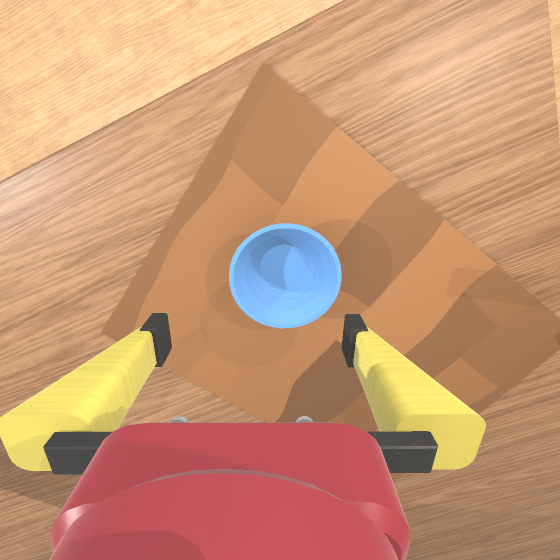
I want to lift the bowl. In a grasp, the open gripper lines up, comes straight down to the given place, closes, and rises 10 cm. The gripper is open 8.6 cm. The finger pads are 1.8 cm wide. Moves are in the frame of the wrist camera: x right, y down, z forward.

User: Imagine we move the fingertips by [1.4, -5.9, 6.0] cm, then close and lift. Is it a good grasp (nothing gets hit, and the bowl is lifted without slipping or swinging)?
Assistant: No

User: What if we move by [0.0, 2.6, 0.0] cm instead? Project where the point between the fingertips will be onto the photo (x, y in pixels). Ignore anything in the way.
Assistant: [256, 383]

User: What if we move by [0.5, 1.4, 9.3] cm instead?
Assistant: [271, 329]

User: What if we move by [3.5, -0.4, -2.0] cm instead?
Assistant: [333, 330]

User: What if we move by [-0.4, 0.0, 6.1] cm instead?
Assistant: [258, 316]

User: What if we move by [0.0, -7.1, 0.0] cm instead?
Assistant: [257, 189]

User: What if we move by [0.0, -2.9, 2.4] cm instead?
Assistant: [260, 273]

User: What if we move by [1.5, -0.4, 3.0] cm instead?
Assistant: [286, 316]

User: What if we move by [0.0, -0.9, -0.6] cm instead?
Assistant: [256, 313]
